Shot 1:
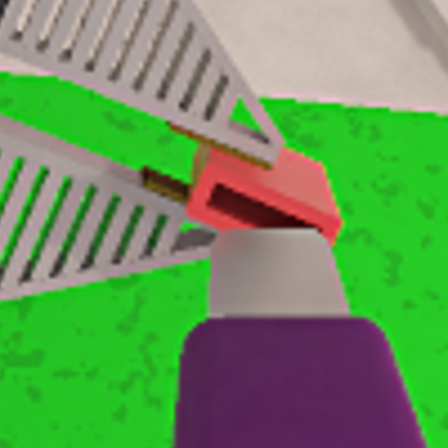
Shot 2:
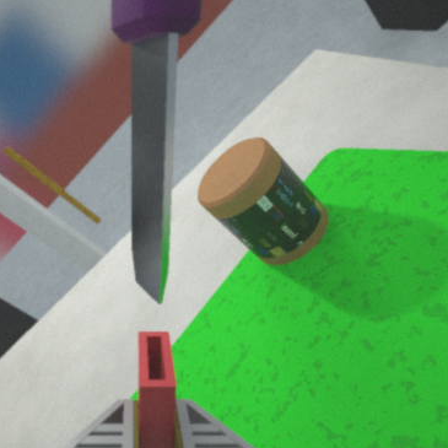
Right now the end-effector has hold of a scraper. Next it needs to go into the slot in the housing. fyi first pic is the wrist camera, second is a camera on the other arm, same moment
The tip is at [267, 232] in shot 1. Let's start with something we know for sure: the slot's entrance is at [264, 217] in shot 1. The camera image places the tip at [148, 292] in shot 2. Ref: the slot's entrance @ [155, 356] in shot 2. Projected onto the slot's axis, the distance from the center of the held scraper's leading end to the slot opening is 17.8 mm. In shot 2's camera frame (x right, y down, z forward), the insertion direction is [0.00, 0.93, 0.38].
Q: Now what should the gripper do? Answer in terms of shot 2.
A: Turn the scraper 25° clockwise, as seen from its rear end. Shift the scraper 0.20 cm right and 0.10 cm away from the camera. Then guide it straight in.
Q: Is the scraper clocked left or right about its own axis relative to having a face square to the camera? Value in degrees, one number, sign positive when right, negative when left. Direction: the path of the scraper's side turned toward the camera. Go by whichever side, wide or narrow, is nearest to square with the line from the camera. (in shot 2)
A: 27
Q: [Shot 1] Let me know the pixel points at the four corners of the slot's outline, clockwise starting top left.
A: [215, 181], [323, 228], [312, 253], [205, 206]
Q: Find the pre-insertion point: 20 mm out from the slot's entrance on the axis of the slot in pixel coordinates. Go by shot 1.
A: [268, 253]
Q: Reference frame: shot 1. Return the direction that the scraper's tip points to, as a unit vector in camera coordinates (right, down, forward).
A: [0.00, -0.05, 1.00]
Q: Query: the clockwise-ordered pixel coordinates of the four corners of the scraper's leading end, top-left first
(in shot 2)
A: [135, 281], [138, 281], [162, 303], [158, 304]
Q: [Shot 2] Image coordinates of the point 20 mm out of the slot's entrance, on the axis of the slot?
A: [157, 281]
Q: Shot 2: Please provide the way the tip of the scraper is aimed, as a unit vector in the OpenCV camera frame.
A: [0.00, 0.93, 0.37]
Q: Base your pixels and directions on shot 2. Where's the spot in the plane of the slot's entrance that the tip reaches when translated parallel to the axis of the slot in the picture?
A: [147, 358]
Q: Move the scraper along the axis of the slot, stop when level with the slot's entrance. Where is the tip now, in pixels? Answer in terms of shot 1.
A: [264, 201]
